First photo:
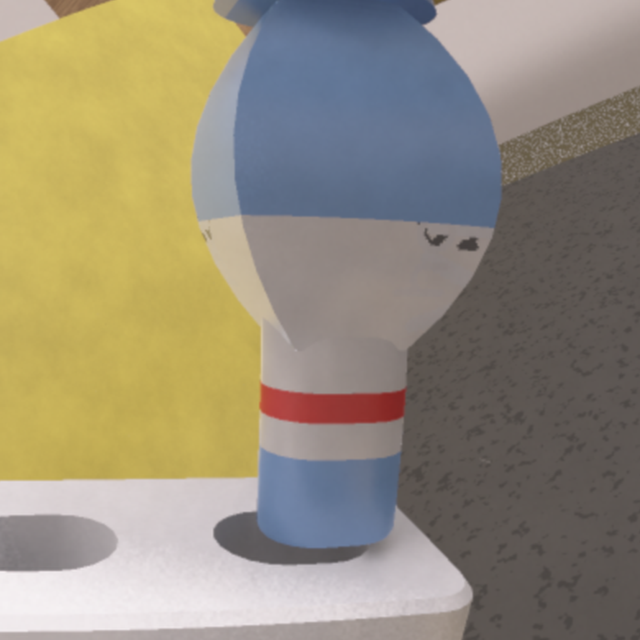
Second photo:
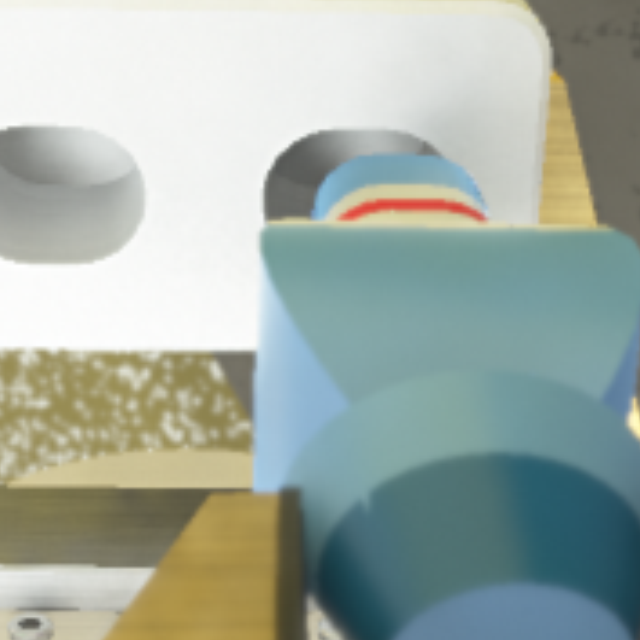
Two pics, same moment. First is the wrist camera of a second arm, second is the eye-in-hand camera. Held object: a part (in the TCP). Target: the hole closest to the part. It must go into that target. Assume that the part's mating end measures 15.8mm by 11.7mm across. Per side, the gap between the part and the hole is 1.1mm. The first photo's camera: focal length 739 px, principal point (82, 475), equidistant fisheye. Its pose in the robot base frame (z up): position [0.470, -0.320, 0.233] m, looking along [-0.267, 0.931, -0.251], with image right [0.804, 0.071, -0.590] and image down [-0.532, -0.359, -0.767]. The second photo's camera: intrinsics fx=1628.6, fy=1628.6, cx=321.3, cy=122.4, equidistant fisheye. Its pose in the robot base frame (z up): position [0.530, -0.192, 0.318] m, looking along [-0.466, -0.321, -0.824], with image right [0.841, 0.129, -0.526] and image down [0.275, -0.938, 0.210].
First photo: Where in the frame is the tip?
(325, 526)

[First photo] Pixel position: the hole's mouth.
(291, 535)

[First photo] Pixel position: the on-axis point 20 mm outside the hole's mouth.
(309, 359)

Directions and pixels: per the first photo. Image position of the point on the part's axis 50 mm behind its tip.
(330, 61)

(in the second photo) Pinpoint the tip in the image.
(398, 212)

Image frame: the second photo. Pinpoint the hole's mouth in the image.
(358, 199)

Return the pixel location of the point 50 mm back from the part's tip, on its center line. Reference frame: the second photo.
(461, 471)

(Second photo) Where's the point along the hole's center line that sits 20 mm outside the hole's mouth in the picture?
(380, 291)

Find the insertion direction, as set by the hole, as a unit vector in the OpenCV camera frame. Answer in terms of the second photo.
[-0.07, -0.33, 0.94]

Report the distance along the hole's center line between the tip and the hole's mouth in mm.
1.3 mm

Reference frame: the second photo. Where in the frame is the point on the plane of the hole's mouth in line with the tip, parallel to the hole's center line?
(396, 206)

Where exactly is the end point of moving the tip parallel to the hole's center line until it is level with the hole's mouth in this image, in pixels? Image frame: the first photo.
(323, 537)

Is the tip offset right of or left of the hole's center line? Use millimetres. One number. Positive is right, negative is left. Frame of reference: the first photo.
+3.6

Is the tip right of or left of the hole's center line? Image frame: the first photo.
right

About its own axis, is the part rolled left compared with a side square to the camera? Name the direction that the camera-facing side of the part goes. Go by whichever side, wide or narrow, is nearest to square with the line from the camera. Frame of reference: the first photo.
no

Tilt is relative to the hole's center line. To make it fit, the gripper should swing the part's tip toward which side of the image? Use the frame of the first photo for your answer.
Left

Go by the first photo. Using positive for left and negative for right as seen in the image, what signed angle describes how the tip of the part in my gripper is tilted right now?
-2.9°

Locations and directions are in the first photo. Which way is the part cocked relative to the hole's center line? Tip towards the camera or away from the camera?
towards

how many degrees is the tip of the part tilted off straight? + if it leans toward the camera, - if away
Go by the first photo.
+2.2°

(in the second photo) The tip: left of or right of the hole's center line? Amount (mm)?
right, 3.2 mm
